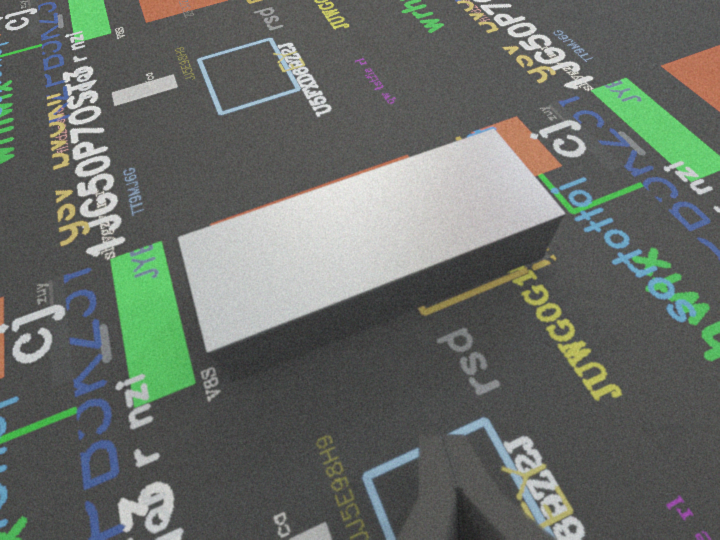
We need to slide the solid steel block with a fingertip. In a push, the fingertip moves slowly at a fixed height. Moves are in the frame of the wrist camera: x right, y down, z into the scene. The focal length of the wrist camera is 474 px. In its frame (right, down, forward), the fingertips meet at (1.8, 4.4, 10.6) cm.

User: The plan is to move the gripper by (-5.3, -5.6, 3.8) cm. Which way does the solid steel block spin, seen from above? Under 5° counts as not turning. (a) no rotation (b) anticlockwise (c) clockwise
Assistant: c

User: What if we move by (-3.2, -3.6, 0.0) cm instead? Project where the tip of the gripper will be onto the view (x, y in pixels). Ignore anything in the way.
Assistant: (298, 306)
